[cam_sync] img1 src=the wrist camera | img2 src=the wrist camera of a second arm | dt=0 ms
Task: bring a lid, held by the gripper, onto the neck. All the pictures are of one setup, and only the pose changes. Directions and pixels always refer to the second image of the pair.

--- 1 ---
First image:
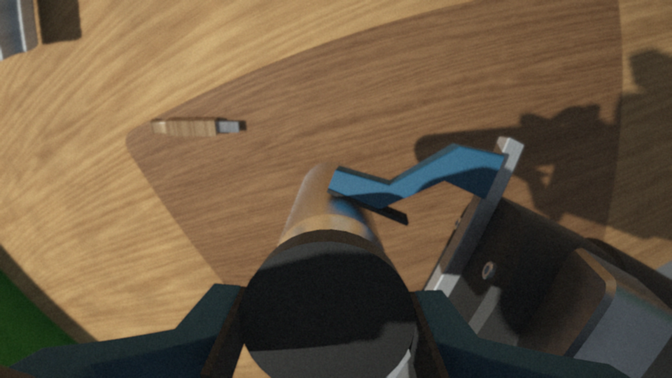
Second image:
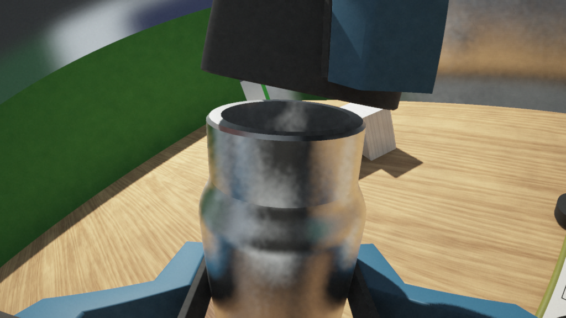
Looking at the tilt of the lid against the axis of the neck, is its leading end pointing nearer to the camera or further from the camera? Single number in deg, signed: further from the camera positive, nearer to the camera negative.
-4
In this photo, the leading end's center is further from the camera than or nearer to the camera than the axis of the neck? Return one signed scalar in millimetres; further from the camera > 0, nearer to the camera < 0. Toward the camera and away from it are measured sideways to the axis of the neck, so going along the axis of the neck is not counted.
1.2
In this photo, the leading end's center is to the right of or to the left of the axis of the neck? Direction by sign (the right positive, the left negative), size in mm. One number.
1.9
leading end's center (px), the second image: (299, 85)

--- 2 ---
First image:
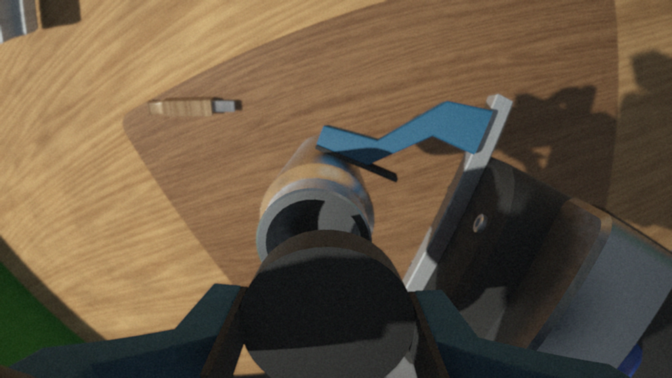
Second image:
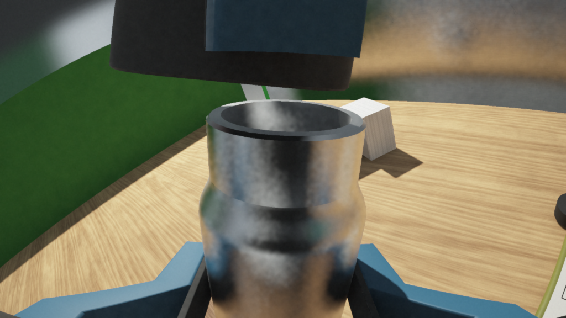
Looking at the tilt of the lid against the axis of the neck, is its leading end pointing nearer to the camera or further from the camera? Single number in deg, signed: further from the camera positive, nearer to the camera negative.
-1
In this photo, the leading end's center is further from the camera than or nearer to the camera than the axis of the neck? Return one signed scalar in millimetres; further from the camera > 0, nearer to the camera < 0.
-5.9
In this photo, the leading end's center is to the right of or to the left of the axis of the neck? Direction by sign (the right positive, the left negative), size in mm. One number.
-8.5
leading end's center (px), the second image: (229, 70)
